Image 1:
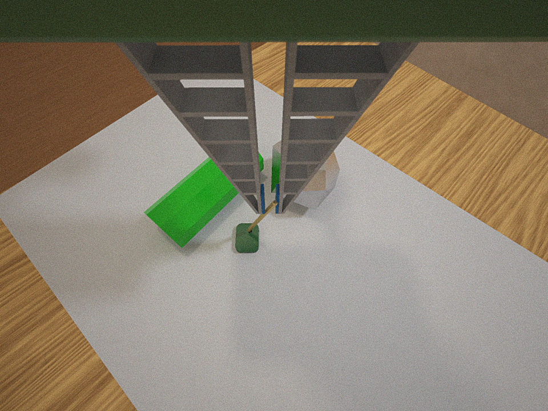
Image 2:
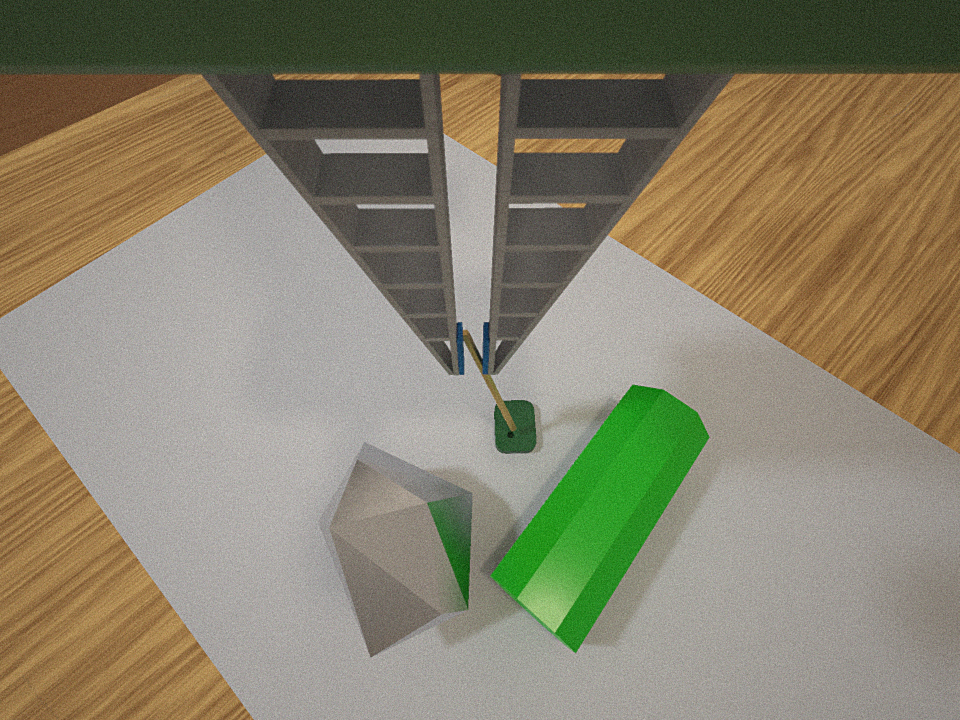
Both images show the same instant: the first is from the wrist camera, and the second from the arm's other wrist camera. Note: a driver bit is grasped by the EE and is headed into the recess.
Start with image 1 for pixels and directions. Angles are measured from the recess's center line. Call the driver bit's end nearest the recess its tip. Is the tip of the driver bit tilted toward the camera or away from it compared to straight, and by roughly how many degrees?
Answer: Away from the camera, 12°
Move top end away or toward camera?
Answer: away
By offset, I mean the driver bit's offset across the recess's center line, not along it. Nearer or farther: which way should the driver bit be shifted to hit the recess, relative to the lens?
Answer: Farther
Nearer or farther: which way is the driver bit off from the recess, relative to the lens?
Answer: Nearer
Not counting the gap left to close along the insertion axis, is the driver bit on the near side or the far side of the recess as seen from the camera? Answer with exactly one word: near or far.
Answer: near
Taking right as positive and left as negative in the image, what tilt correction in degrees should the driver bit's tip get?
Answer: 14°
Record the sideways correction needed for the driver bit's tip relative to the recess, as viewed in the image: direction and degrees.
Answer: Right, 14°
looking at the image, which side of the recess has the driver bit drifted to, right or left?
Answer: left
